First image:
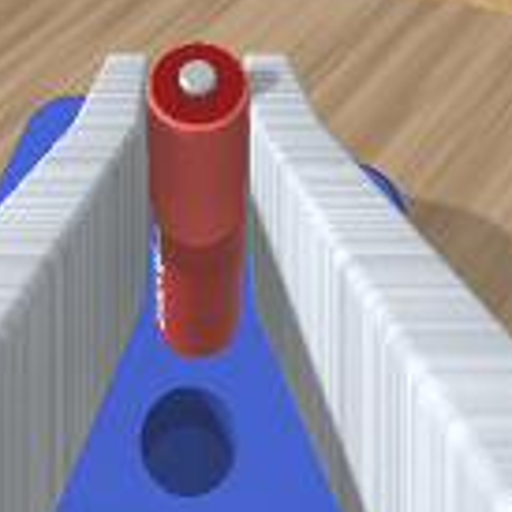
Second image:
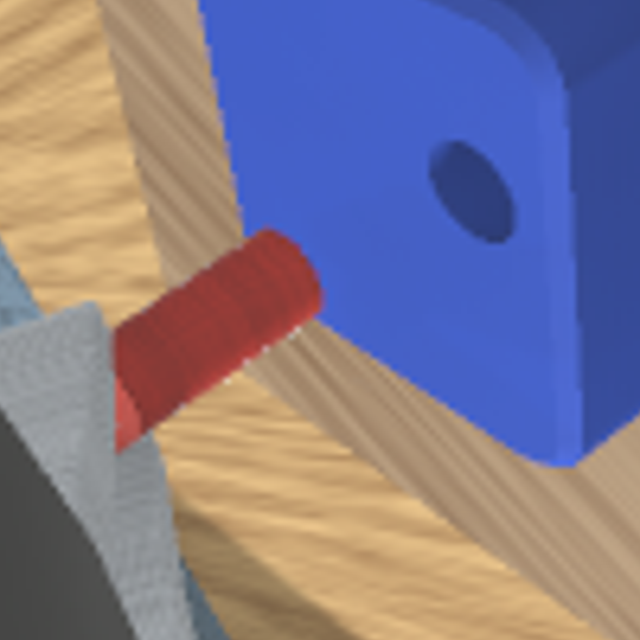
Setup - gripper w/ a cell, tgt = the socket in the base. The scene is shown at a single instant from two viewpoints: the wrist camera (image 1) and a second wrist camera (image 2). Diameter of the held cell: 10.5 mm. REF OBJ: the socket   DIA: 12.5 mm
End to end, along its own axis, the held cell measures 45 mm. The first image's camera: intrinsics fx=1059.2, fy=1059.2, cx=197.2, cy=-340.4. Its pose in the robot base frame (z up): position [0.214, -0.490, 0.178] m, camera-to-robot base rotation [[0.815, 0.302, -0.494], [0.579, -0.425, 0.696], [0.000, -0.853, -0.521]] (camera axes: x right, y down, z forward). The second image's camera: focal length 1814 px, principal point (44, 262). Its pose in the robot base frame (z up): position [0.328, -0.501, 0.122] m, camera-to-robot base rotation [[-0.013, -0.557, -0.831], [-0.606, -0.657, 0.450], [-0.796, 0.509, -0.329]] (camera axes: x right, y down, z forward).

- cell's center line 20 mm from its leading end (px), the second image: (138, 374)
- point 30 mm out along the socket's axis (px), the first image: (187, 315)
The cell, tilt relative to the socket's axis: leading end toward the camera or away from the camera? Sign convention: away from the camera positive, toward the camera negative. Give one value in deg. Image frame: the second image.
0
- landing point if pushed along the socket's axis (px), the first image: (197, 393)
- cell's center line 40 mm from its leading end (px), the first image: (197, 107)
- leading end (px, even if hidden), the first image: (197, 313)
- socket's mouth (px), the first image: (188, 439)
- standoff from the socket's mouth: 20.1 mm
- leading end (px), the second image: (291, 270)
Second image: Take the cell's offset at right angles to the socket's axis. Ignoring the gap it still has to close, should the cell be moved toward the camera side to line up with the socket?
Yes
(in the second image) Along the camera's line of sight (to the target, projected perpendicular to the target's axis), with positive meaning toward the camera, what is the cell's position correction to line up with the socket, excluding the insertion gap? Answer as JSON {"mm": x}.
{"mm": 3.9}
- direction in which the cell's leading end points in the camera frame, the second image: [0.80, -0.51, 0.33]
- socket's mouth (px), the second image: (471, 191)
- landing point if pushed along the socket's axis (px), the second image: (434, 173)
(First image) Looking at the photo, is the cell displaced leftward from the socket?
No
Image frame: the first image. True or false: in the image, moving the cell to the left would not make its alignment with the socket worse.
True
